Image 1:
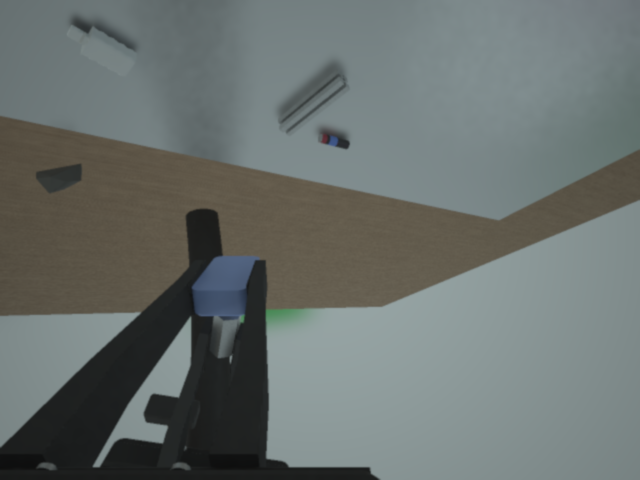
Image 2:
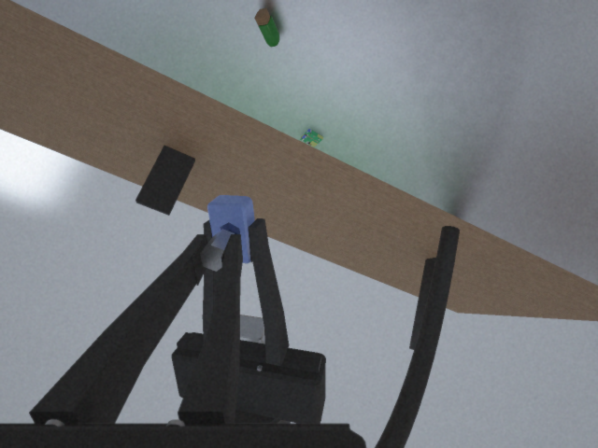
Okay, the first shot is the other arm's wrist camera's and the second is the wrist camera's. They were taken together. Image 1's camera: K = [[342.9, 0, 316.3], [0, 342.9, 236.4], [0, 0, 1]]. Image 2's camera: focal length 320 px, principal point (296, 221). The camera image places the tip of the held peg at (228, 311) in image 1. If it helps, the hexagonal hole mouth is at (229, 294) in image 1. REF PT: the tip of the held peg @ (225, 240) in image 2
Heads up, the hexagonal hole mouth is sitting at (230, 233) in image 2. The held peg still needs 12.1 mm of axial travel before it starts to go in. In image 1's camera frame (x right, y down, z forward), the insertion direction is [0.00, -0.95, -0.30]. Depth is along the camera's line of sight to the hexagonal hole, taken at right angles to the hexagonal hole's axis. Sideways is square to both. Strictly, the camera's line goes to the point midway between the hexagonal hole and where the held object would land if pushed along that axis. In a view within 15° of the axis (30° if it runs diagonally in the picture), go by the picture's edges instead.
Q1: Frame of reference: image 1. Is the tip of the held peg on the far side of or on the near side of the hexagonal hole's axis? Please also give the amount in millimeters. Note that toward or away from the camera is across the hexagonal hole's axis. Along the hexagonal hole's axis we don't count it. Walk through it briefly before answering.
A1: Image 1: tip at (228, 311), hexagonal hole at (229, 294)
Image 2: tip at (225, 240), hexagonal hole at (230, 233)
Let g be the gap along the axis, d the offset away from image 1's camera, and s the offset to the right in image 1
s ≈ -1.4 mm
In image 1 it looks 10.4 mm out along the axis: 0.9 g - 0.44 d = 10.4
In image 2 it looks 0.8 mm across the axis (right is positive): -0.46 d - 0.89 s = 0.8
Solving: g = 12.0 mm, d = 1.0 mm
Answer: 1.0 mm to the far side
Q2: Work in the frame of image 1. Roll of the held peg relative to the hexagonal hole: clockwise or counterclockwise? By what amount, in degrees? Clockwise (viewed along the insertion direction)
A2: 5° counterclockwise
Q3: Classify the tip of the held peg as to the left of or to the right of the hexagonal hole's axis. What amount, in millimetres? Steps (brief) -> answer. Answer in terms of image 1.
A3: Tip at (228, 311), hexagonal hole at (229, 294)
Gap along the axis ≈ 12.1 mm
Pushed straight in, it lands at (227, 294)
Its miss has a component of 2.4 px left
Scale that way ≈ 1.71 px/mm
Offset = 2.4 / 1.71 = 1.4 mm
Answer: 1.4 mm left
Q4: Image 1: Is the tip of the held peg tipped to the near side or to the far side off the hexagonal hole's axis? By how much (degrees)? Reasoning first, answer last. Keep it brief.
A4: Tip at (228, 311)
30 mm back along its center line: (222, 346)
If it were straight, that would be at (232, 352)
The difference has a component of 6.1 px to the far side
At about 0.91 px/mm, that's 6.1 / 0.91 = 6.7 mm
Its tail end leans asin(6.7 / 30) = 13° that way, so its tip points to the near side
Answer: 13° to the near side
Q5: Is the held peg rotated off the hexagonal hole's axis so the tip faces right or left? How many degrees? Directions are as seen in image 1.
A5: 11° right
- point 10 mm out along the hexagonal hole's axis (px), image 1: (230, 309)
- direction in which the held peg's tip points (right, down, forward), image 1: [0.24, -0.86, -0.45]
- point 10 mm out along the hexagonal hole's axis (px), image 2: (224, 239)
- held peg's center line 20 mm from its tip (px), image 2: (218, 251)
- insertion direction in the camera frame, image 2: [0.24, -0.43, 0.87]
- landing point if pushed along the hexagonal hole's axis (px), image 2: (232, 232)
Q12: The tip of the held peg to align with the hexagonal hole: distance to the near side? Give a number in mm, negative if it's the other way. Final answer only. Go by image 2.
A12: -1.5
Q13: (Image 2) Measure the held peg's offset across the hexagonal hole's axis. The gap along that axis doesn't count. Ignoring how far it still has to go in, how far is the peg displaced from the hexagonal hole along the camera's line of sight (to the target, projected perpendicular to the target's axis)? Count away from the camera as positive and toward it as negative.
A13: -1.5 mm
